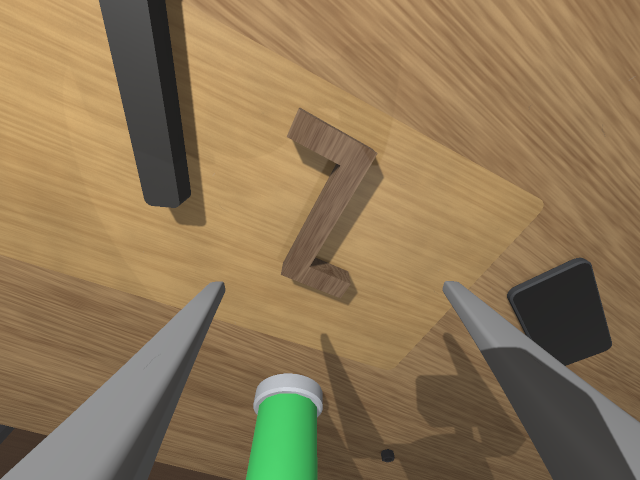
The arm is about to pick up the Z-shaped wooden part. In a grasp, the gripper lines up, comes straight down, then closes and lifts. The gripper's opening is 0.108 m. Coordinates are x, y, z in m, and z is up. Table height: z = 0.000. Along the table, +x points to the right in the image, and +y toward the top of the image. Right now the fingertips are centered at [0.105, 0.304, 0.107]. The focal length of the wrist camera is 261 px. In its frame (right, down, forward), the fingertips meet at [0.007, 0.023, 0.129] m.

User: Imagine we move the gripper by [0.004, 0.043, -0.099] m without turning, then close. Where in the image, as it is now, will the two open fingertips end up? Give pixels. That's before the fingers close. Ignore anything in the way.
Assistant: [260, 154] and [405, 155]

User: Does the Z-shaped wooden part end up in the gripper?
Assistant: Yes

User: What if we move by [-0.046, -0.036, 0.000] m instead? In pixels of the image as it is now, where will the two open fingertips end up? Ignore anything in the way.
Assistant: [152, 338] and [347, 337]

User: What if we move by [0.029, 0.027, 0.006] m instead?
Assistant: [277, 244] and [530, 244]

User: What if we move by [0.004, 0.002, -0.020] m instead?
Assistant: [241, 260] and [435, 260]

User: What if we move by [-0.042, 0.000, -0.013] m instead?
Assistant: [151, 271] and [354, 271]
